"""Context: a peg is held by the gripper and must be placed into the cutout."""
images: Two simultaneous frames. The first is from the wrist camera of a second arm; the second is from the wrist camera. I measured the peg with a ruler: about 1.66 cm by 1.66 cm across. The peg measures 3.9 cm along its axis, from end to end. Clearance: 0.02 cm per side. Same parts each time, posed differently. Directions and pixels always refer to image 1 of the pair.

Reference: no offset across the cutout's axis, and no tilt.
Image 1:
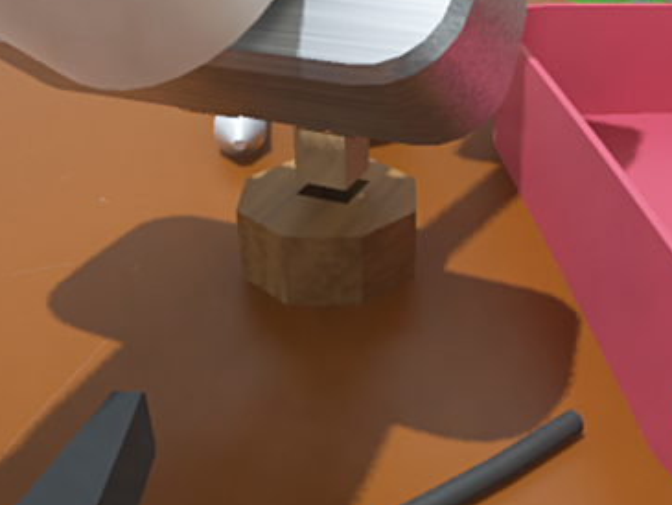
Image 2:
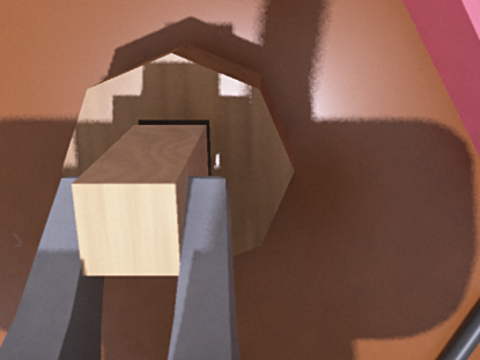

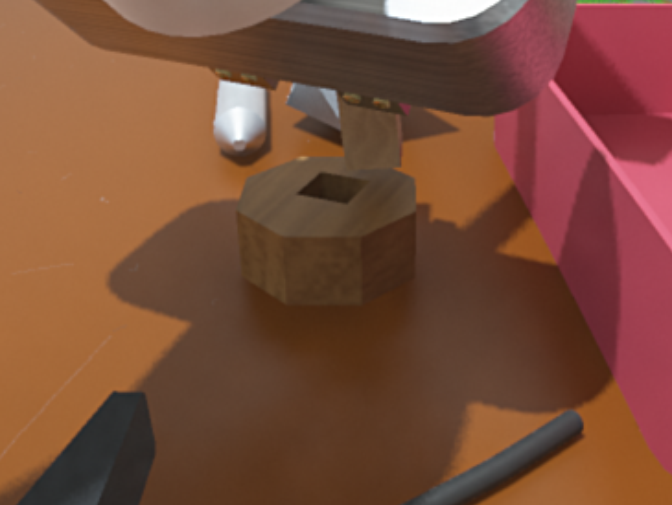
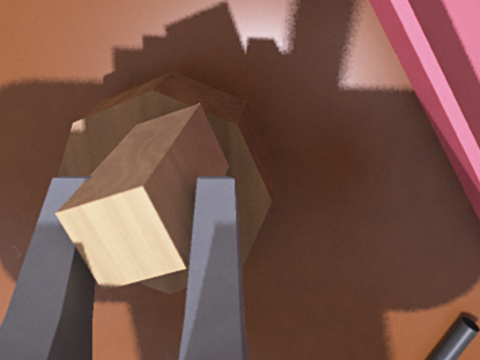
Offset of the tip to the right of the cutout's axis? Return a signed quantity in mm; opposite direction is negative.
13
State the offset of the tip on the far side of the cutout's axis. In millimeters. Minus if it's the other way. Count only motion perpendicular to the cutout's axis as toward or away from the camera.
8
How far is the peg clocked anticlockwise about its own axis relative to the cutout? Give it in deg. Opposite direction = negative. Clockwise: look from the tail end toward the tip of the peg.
20
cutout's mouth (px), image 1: x=333, y=187
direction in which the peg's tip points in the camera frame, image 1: [0.12, 0.84, 0.53]
